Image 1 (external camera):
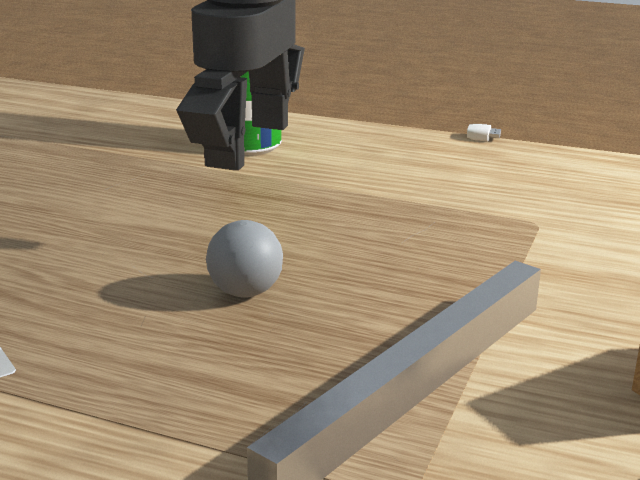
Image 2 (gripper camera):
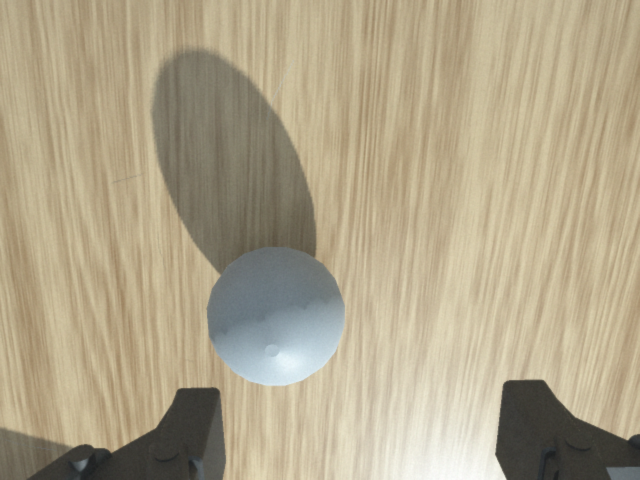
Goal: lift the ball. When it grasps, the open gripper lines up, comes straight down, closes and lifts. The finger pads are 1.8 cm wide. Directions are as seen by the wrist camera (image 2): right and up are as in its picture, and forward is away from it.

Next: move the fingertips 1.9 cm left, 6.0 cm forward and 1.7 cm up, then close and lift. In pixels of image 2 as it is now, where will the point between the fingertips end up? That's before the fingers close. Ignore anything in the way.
(289, 312)

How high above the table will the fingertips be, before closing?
2.3 cm

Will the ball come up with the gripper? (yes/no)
yes

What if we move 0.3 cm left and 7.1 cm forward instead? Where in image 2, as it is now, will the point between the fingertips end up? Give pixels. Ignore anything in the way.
(338, 355)

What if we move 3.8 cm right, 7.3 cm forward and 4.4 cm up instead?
(453, 230)

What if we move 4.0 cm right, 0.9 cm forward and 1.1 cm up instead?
(526, 363)

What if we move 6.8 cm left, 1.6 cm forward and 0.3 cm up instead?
(83, 389)

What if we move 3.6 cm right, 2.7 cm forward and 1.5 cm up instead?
(488, 333)

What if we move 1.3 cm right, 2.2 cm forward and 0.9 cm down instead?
(403, 429)

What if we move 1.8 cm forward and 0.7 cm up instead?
(356, 372)
